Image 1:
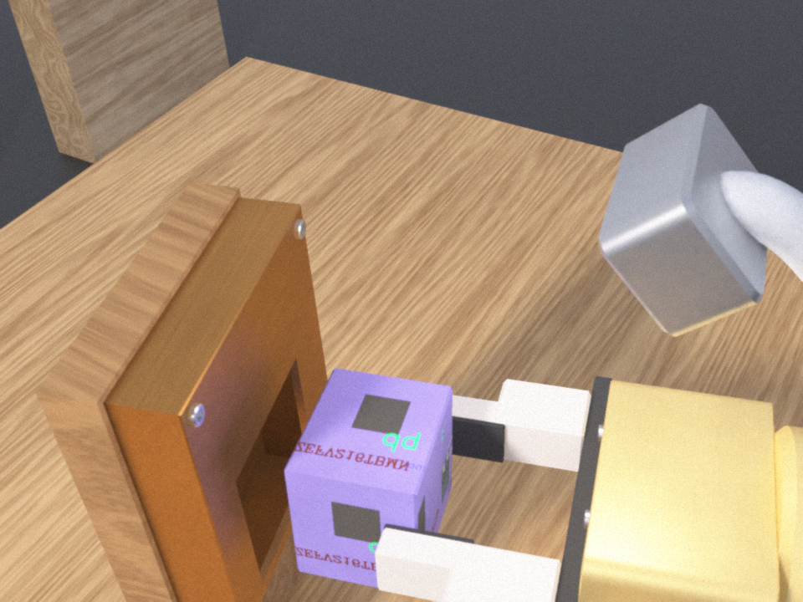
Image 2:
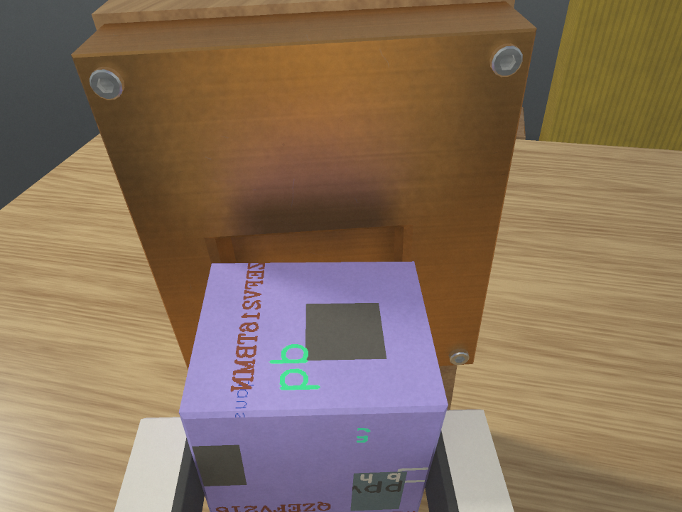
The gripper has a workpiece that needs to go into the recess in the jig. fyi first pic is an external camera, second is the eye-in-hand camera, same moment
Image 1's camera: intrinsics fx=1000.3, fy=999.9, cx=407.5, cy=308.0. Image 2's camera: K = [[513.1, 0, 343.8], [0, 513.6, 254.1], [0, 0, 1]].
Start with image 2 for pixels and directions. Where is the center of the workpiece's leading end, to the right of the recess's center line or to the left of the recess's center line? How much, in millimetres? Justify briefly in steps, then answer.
Leading end at (314, 327), recess at (316, 305)
Gap along the axis ≈ 12.9 mm
Pushed straight in, it lands at (314, 292)
Its miss has a component of 2.1 px to the left
Scale that way ≈ 3.6 px/mm
Offset = 2.1 / 3.6 = 0.6 mm
Final answer: left, 0.6 mm

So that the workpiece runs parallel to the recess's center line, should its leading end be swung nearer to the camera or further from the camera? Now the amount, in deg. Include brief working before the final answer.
If it were straight, the workpiece would be seen about 47° from end-on
It's seen about 48° from end-on
Its tail end leans 48 - 47 = 1° further from the camera, so its leading end points nearer to the camera
Final answer: further, 1°

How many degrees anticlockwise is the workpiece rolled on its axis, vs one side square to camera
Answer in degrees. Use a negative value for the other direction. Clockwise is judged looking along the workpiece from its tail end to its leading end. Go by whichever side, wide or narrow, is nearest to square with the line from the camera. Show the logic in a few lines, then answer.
Across its leading end, its midline runs from (227, 329) to (400, 326)
Square to the camera, that would run from (227, 329) to (400, 326)
So it's rolled about 0°
Final answer: 0

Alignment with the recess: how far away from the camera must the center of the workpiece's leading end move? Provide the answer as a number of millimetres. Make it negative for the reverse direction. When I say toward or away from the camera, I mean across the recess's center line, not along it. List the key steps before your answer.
Image 2: leading end at (314, 327), recess at (316, 305)
Image 1: leading end at (315, 468), recess at (279, 470)
Let g be the gap along the axis, d the offset away from image 2's camera, and s the offset to the right in image 2
s ≈ -0.6 mm
In image 2 it looks 5.7 mm out along the axis: 0.71 g + 0.71 d = 5.7
In image 1 it looks 11.0 mm out along the axis: 0.95 g + 0.24 d + 0.21 s = 11.0
Solving: g = 13.0 mm, d = -4.9 mm
Final answer: 4.9

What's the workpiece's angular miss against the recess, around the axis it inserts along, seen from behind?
4 degrees clockwise

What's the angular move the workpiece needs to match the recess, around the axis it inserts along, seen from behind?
4 degrees counterclockwise
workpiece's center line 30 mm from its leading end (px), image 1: (406, 485)
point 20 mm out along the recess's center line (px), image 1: (338, 481)
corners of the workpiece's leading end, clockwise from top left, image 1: (332, 370), (341, 466), (298, 567), (284, 470)
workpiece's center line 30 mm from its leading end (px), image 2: (315, 435)
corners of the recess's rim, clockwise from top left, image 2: (213, 243), (404, 231), (399, 355), (244, 365)
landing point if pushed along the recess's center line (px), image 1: (277, 461)

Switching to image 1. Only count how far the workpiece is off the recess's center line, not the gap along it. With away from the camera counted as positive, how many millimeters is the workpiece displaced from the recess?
-4.0 mm

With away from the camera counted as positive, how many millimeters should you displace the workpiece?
4.0 mm
